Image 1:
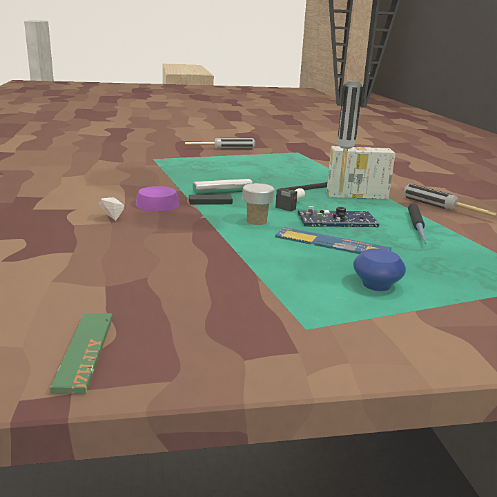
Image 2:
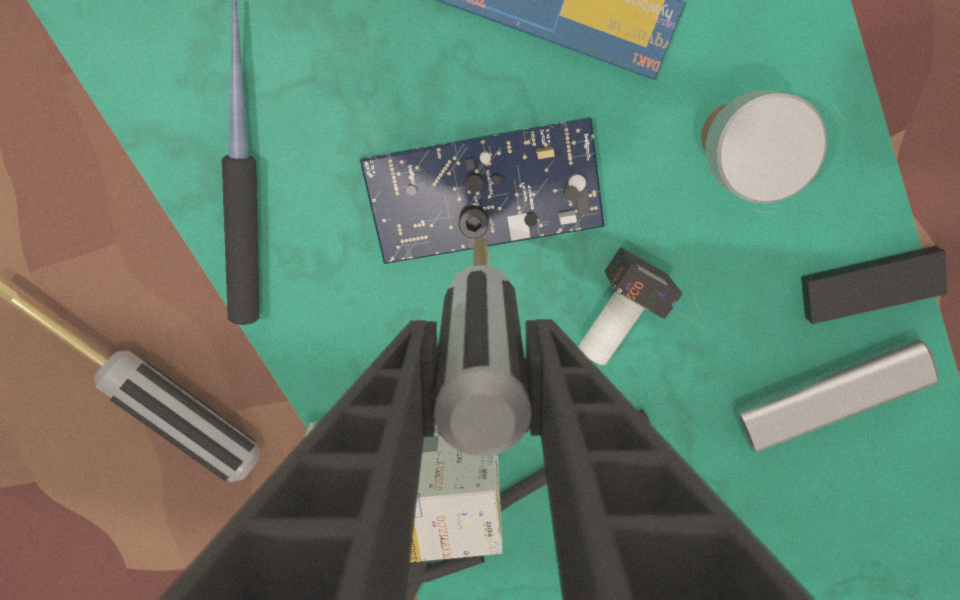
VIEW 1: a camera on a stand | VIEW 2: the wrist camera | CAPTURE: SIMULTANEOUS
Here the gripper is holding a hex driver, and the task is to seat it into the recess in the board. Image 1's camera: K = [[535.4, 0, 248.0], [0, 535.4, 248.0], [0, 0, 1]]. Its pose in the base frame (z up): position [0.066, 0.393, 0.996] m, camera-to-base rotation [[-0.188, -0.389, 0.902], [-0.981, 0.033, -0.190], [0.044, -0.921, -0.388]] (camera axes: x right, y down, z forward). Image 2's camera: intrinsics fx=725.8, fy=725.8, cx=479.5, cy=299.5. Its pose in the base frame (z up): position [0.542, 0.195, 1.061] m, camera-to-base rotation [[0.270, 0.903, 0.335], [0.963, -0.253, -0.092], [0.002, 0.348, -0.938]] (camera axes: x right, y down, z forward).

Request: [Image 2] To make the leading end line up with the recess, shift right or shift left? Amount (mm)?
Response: Left, 2.5 mm
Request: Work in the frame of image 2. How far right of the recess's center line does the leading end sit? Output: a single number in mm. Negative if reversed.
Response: 2.5
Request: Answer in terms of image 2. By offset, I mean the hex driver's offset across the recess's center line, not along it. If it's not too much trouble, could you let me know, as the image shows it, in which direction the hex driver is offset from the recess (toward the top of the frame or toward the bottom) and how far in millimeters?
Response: Toward the bottom of the frame, 1.8 mm
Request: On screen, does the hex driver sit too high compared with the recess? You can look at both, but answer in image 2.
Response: No
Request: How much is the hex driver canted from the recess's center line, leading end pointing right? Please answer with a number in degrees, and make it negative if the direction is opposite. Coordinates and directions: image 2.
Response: 0
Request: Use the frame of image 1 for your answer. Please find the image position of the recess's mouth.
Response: (341, 208)
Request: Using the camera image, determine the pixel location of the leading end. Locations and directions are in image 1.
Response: (340, 192)
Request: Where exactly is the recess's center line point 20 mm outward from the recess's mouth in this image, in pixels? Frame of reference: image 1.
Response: (343, 190)
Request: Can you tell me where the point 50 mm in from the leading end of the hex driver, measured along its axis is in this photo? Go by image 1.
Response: (345, 147)
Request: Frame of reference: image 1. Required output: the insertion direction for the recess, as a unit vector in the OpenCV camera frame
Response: [-0.04, 0.92, 0.39]
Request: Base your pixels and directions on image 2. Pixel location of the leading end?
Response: (480, 243)
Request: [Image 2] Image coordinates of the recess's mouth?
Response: (473, 224)
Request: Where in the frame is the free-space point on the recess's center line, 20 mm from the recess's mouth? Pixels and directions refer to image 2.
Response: (473, 239)
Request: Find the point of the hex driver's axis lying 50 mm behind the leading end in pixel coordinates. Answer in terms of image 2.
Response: (481, 294)
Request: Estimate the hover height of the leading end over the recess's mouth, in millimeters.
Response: 17.9 mm
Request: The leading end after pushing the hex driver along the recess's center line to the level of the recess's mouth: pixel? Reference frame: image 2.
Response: (480, 229)
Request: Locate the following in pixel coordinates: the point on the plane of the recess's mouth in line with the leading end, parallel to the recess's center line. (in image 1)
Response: (338, 207)
